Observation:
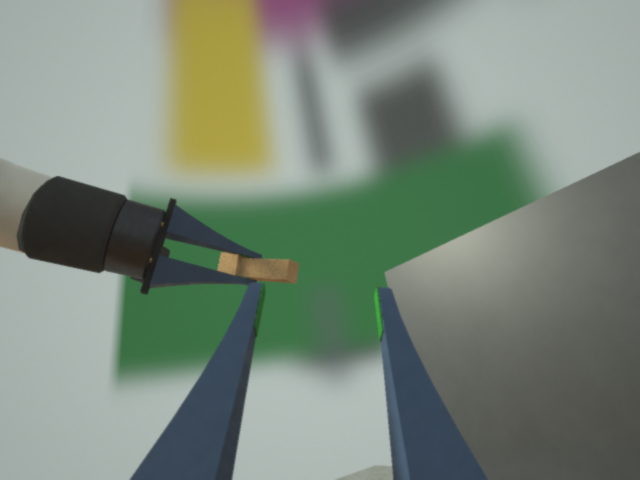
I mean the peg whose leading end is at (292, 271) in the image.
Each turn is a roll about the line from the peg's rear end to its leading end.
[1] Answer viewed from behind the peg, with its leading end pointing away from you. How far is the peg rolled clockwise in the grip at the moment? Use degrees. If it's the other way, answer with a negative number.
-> 6
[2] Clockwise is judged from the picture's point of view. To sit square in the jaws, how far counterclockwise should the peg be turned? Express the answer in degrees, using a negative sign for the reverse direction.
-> -6
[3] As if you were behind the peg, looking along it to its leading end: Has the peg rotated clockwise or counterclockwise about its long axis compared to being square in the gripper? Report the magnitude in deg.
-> clockwise, 6°
